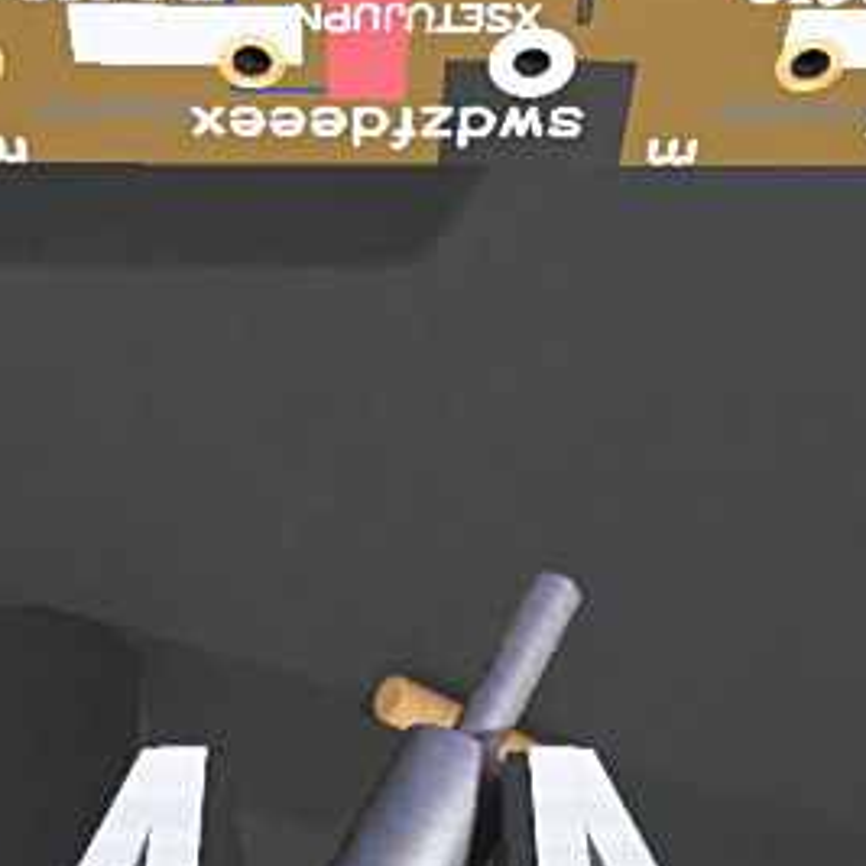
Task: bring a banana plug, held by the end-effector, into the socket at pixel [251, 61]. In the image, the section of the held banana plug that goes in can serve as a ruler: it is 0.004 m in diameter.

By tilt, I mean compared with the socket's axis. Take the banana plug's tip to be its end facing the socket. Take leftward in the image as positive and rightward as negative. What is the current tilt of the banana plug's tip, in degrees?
-29.1°

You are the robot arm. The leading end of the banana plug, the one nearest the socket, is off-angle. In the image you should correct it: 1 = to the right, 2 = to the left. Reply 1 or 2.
2

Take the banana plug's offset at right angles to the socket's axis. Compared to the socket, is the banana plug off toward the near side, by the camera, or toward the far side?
Toward the far side, 1.5 mm.

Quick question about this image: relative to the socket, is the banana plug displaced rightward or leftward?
It's displaced rightward.

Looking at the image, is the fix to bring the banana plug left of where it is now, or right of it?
The fix is to bring it left.
